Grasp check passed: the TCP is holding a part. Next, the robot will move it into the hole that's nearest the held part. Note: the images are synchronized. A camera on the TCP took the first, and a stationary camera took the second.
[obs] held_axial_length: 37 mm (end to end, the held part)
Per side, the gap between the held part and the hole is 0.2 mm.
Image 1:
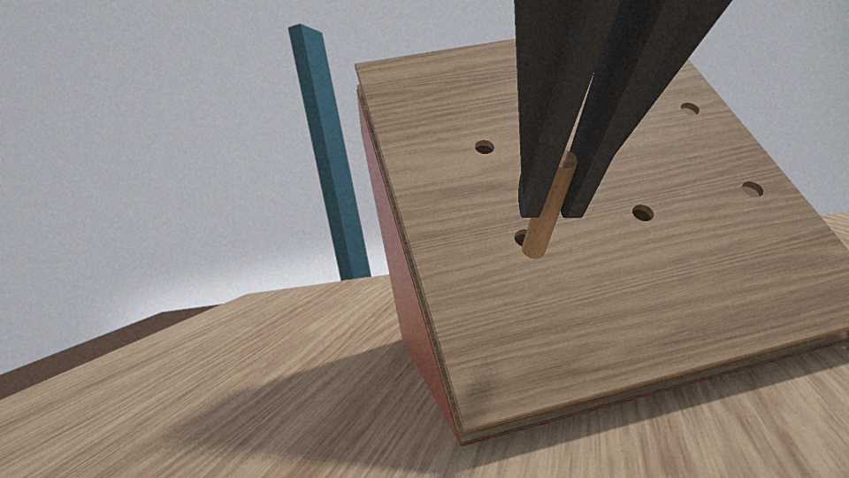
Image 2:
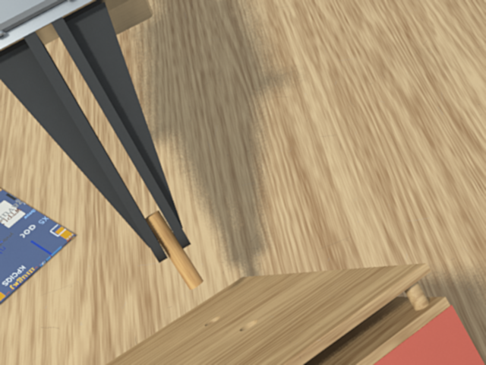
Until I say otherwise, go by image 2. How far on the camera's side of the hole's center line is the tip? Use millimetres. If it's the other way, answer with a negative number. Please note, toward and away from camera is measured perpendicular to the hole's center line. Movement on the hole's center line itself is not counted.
-15
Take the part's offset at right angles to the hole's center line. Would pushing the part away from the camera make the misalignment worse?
Yes
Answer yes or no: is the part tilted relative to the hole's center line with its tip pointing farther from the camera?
yes
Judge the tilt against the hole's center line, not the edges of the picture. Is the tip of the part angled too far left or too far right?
Too far right
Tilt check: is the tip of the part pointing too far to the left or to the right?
right
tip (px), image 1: [533, 249]
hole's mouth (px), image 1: [525, 238]
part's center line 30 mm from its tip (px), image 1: [556, 179]
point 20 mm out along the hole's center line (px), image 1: [535, 202]
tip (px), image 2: [196, 284]
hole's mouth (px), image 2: [212, 321]
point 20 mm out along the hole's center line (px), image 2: [189, 280]
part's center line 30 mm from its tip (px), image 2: [160, 228]
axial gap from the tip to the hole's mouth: 15 mm
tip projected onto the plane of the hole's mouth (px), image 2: [212, 313]
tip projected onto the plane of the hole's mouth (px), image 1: [525, 274]
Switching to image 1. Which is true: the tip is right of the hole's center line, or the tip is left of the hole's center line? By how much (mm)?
right, 4 mm
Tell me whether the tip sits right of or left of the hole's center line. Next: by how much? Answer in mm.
right, 4 mm
